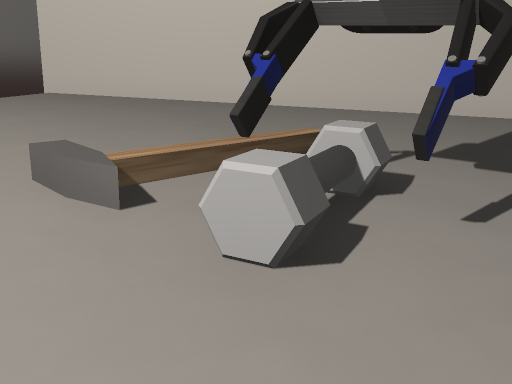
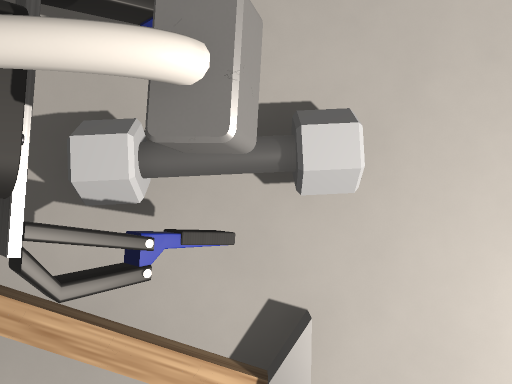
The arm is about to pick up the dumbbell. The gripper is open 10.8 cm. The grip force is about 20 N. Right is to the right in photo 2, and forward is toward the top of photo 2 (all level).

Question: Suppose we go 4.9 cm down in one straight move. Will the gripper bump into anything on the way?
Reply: Yes.
